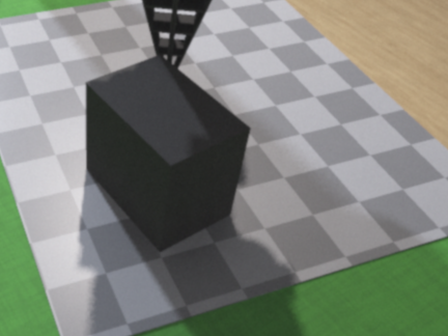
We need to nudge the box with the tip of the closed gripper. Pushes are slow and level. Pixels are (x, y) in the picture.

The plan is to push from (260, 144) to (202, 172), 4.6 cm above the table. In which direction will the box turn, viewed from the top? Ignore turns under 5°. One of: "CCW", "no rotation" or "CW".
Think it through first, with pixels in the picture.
In the picture, it goes mostly left.
The center of mass is at (160, 150). Projected to the push's height, it's at (161, 137).
The push's line passes below the center of mass.
Pushing left, below the center of mass, turns it clockwise.
Answer: CW
